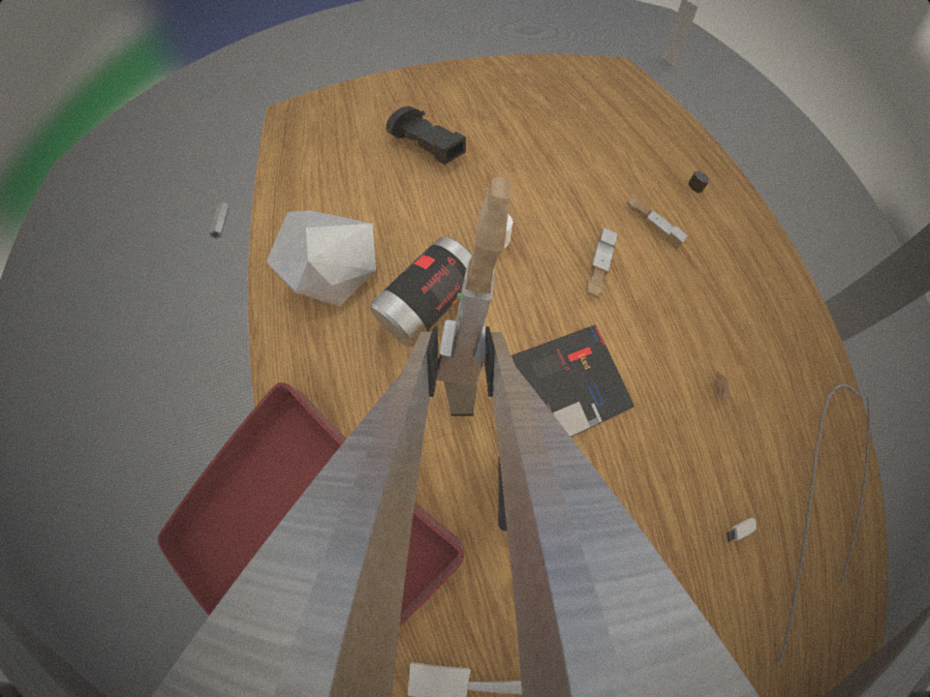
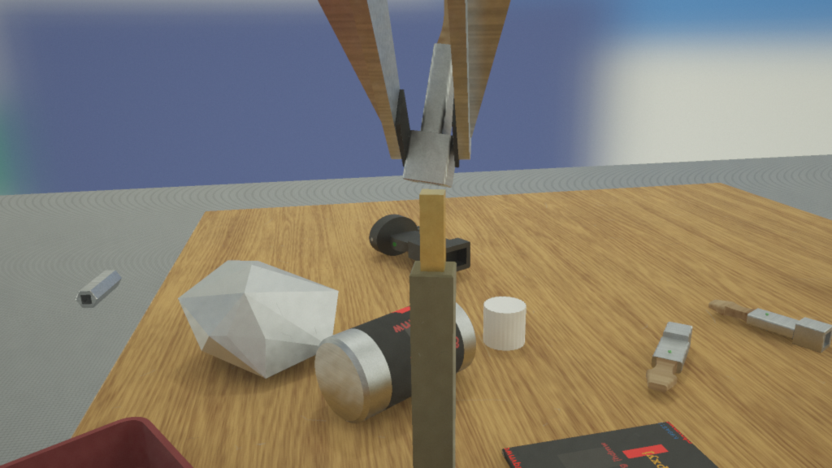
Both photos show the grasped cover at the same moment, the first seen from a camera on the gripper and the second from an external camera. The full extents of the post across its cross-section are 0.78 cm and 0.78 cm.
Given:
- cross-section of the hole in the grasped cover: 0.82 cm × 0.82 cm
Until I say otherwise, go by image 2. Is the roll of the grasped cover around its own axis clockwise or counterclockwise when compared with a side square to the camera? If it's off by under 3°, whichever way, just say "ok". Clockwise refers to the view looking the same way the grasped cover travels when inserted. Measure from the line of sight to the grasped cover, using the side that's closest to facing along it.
Clockwise
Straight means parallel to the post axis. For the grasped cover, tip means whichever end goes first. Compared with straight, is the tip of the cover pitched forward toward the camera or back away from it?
The tip is pitched forward toward the camera.
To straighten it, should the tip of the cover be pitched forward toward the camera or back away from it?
The tip should be pitched back away from the camera.
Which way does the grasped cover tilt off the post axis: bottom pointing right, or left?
Left
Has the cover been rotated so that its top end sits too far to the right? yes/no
yes
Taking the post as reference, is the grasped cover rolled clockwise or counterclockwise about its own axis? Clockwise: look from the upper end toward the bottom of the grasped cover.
Clockwise
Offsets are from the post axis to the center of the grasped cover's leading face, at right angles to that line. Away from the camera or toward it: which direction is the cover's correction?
Away from the camera.
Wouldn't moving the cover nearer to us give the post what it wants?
No
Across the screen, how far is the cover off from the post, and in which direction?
1.6 mm to the left
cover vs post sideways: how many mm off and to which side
1.6 mm, left
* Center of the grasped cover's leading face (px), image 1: (458, 366)
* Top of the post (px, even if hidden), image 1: (459, 340)
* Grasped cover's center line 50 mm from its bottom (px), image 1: (487, 245)
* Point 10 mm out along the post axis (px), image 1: (459, 329)
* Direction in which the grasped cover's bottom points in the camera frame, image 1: [-0.14, 0.57, 0.81]
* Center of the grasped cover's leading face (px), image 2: (427, 183)
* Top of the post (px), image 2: (432, 191)
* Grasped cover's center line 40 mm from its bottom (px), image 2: (449, 51)
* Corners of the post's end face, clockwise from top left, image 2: (422, 189), (445, 189), (443, 194), (419, 194)
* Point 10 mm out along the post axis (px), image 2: (432, 161)
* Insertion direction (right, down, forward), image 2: [0.02, 0.96, 0.29]
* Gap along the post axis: 5.2 mm
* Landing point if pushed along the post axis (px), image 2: (427, 200)
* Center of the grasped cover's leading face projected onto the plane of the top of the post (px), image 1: (458, 371)
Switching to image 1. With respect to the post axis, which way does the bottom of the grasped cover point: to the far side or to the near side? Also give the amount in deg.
Near side, 15°
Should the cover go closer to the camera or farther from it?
Farther
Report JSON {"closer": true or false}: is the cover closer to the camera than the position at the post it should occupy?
{"closer": true}
